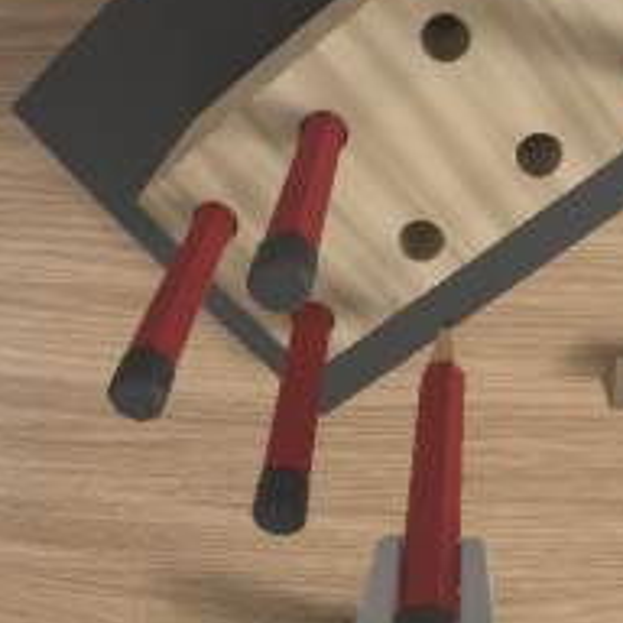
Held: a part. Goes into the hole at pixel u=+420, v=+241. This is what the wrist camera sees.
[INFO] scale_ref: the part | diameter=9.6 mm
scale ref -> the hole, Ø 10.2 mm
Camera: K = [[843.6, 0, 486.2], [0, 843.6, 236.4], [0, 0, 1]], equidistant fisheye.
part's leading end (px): (447, 319)
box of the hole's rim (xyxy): [397, 220, 443, 261]
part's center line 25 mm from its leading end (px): (442, 384)
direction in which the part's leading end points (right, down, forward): [0.00, -0.46, 0.89]
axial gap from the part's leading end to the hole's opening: 0.2 mm
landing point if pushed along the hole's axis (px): (447, 319)
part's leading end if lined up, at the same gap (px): (420, 242)
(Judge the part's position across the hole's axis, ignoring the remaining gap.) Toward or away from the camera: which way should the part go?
Toward the camera
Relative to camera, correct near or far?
Near
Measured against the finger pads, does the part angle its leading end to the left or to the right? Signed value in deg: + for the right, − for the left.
0.0
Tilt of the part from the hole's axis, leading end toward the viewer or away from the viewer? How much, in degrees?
0.9° toward
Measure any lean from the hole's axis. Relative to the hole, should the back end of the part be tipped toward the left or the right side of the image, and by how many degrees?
Toward the right side, 4.6 degrees
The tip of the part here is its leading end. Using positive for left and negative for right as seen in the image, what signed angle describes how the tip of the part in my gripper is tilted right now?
-4.6°
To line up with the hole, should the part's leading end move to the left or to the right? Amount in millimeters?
5.2 mm left
